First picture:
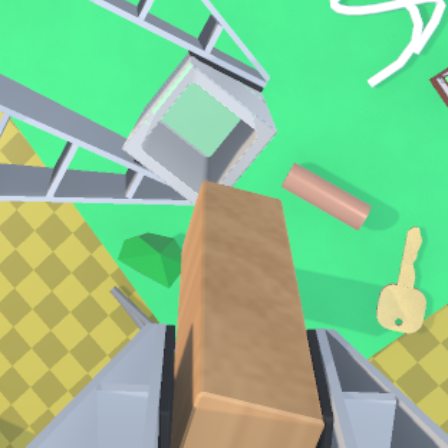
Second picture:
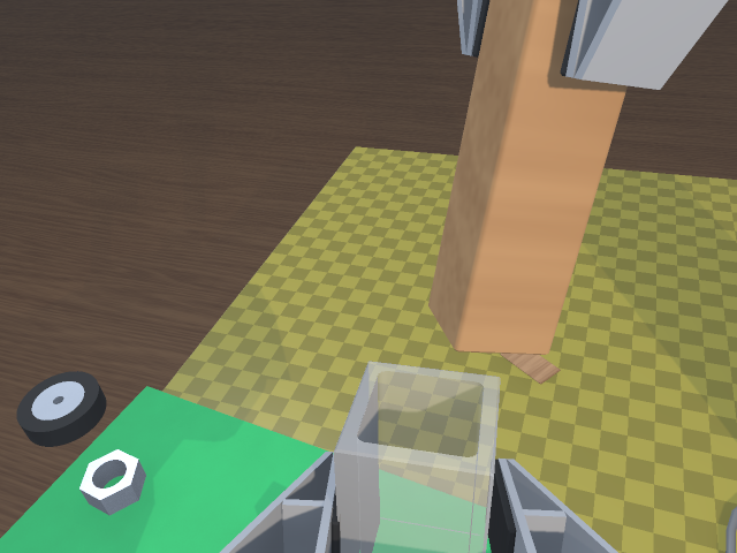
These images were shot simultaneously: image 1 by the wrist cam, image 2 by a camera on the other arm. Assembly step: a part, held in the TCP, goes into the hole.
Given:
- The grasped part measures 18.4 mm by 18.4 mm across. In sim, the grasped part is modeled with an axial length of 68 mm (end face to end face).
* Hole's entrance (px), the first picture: (199, 140)
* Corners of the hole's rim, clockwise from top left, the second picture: (379, 369), (484, 382), (476, 458), (354, 440)
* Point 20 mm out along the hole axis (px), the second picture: (426, 312)
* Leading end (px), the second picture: (485, 329)
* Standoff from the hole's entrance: 0.0074 m

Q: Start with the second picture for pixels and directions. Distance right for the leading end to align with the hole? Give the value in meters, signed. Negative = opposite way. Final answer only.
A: -0.0102
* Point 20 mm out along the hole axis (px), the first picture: (196, 160)
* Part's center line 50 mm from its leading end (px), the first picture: (239, 372)

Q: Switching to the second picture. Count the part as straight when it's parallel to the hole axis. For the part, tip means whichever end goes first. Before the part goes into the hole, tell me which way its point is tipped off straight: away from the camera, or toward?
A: Toward

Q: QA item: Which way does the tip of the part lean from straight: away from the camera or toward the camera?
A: The tip leans 6° toward the camera.
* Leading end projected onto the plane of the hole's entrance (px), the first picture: (230, 215)
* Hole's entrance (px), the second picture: (423, 410)
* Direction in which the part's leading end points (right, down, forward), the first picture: [0.03, -0.33, 0.94]
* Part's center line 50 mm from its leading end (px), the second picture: (553, 53)

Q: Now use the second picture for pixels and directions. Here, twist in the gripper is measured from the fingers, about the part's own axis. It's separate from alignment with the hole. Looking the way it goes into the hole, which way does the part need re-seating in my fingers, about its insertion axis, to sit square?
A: Counterclockwise

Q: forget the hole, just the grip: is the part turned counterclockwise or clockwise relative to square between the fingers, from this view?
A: clockwise
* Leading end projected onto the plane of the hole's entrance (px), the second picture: (482, 361)

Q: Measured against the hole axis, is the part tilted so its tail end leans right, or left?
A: Right

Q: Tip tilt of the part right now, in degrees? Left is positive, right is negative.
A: +8°

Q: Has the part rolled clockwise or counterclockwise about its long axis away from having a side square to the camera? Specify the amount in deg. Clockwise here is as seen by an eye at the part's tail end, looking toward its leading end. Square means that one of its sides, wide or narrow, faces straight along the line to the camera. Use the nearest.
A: Counterclockwise, 26 deg
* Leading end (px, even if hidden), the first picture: (231, 224)

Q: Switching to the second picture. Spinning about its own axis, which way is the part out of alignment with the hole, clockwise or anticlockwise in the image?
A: It's out anticlockwise.

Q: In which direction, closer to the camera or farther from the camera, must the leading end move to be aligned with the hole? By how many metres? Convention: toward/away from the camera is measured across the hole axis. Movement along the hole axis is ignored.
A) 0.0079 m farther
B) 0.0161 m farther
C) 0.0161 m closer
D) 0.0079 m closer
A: C
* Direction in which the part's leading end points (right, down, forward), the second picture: [-0.15, 0.91, 0.38]
